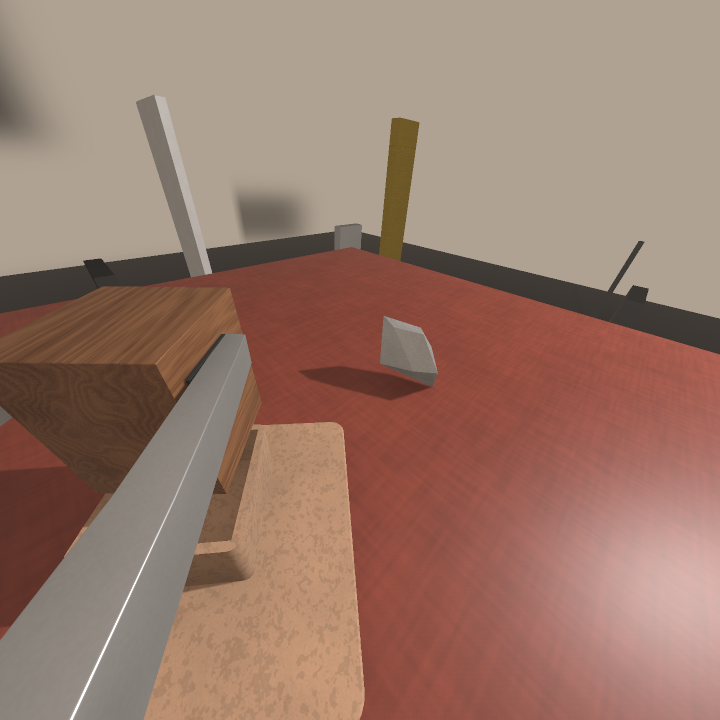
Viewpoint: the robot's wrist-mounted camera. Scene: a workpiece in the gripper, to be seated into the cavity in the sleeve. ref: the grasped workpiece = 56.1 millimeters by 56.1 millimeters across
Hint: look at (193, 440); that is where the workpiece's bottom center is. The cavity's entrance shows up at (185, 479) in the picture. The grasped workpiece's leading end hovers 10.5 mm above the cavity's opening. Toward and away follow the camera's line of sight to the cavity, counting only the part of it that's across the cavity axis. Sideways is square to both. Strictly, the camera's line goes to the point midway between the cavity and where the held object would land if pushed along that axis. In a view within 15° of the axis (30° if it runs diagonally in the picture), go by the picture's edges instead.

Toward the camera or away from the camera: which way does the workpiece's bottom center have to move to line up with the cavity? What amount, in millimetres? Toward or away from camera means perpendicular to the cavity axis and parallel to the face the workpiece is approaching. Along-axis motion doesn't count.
Toward, 11.1 mm
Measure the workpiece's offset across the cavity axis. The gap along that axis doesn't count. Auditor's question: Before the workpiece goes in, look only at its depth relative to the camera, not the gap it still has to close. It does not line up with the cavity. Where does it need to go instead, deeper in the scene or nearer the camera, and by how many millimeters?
Nearer the camera, 11.1 mm
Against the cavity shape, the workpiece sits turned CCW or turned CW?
CW
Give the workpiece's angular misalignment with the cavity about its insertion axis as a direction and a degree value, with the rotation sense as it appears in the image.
clockwise 5 deg
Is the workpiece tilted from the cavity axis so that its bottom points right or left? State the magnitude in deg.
Right, 2 degrees
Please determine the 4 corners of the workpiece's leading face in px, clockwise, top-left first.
(168, 401), (261, 402), (226, 494), (98, 493)
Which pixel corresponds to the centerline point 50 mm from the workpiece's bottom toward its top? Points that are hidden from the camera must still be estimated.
(150, 365)
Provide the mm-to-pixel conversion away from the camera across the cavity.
1.5
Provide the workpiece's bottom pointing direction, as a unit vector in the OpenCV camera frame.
[-0.01, 0.80, 0.60]
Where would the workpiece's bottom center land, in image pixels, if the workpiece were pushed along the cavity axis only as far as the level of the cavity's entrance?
(199, 453)
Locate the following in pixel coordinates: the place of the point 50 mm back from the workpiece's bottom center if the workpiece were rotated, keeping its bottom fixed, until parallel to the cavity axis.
(155, 363)
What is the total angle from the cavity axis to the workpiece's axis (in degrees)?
2 degrees
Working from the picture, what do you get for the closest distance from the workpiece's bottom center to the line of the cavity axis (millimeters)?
15.3 mm
